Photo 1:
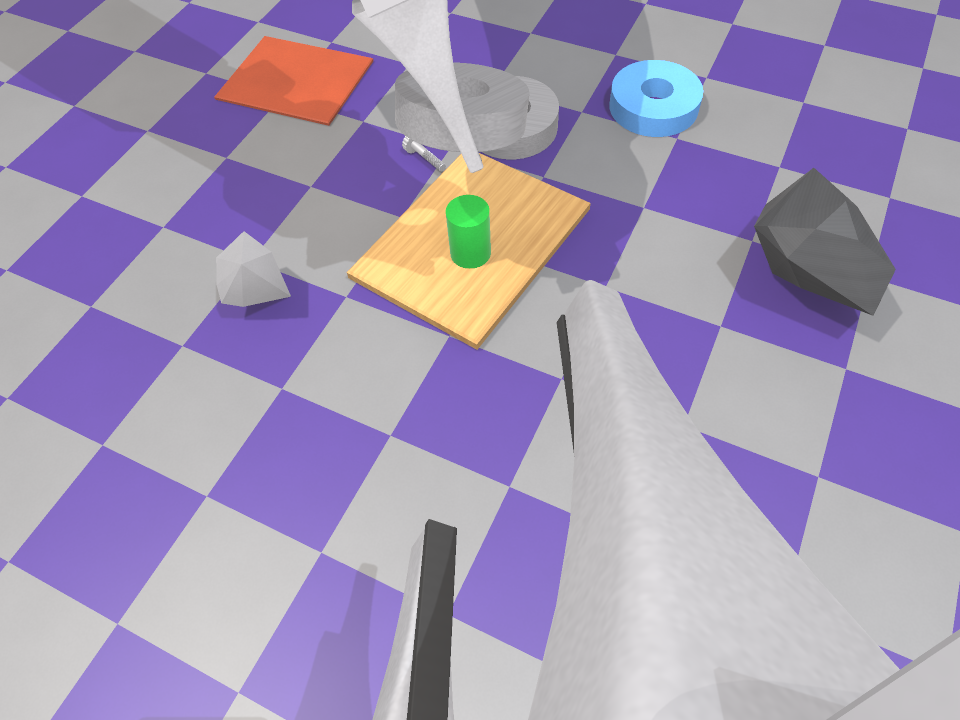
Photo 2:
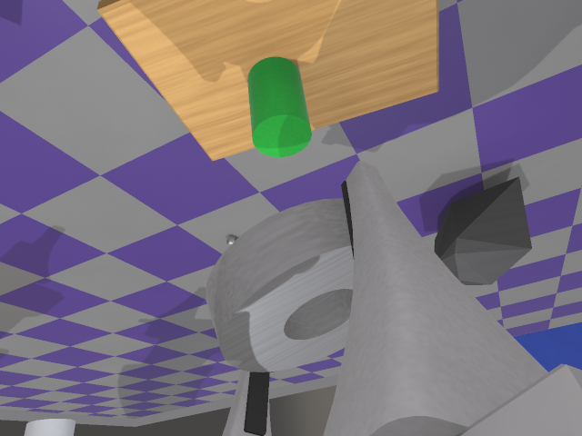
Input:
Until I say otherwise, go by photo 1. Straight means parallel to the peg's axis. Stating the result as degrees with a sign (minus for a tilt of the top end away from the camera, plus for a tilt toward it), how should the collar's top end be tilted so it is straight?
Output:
+17°
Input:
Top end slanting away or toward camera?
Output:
away
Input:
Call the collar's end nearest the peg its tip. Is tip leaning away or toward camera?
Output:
toward
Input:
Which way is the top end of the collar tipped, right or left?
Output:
It's tipped right.
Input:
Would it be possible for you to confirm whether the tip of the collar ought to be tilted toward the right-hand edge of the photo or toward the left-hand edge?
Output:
It ought to be tilted toward the right-hand edge.
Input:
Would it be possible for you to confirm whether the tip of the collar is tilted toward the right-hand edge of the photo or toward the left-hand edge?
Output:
It is tilted toward the left-hand edge.
